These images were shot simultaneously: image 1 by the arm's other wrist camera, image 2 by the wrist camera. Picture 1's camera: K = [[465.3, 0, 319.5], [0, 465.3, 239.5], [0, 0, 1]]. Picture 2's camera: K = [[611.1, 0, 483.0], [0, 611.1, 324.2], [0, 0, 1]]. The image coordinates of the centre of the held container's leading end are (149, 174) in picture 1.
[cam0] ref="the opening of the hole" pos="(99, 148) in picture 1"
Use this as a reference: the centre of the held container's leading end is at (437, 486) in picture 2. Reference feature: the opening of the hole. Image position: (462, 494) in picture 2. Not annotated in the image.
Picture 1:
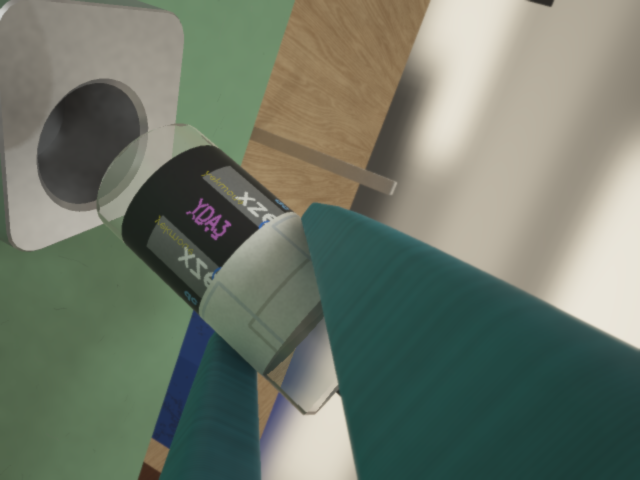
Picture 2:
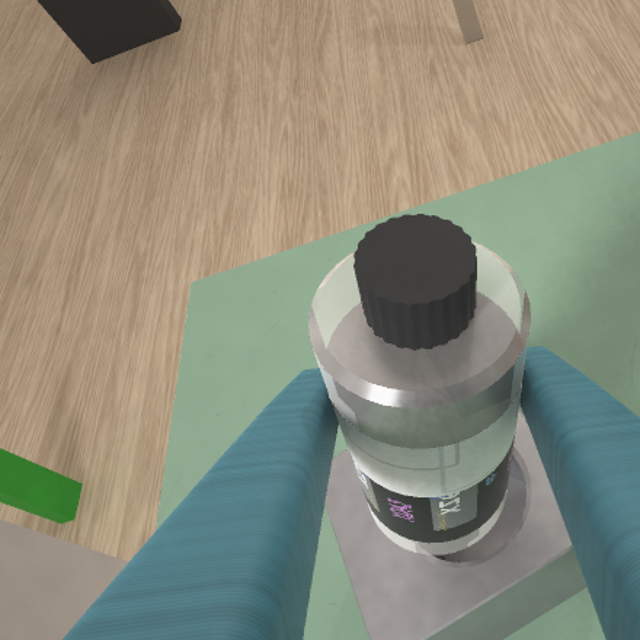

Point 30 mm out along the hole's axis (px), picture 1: (172, 181)
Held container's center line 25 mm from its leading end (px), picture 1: (208, 226)
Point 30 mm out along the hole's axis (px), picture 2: (432, 459)
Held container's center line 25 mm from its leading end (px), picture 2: (433, 447)
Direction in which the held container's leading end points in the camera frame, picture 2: [-0.02, 0.60, 0.80]
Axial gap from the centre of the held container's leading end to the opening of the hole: 26.2 mm
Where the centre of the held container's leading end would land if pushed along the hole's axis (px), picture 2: (464, 514)
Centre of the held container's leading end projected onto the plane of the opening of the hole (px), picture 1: (84, 144)
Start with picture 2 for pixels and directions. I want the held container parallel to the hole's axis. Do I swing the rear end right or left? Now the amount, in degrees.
16.3° left
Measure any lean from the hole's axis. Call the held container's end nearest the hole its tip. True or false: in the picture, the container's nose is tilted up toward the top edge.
False
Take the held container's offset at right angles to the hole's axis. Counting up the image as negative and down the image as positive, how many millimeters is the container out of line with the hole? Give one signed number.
+6.5 mm
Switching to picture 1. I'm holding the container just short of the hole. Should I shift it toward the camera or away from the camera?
I should shift it away from the camera.
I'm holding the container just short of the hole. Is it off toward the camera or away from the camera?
It's off toward the camera.
